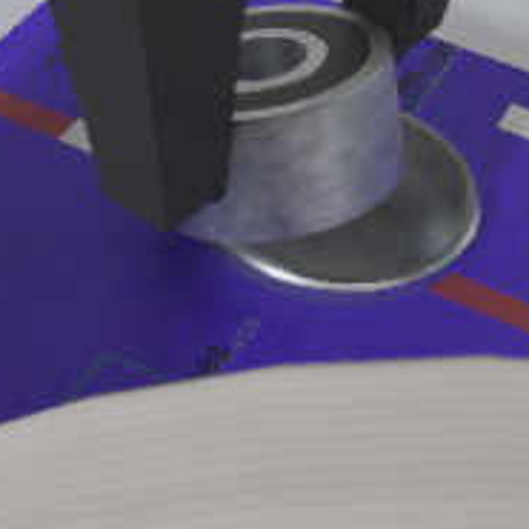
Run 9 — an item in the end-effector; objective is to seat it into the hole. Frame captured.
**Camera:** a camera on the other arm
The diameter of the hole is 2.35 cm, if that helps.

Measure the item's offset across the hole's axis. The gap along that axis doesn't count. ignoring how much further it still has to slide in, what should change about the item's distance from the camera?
make it farther

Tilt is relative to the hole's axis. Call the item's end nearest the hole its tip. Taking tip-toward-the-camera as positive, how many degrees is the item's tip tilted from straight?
11 degrees

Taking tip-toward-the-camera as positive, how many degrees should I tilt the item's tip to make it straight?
-11 degrees

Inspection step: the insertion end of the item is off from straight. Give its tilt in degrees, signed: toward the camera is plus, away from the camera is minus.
11°

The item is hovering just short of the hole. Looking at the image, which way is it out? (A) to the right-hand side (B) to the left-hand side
B

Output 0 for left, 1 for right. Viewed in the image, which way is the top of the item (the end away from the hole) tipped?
0
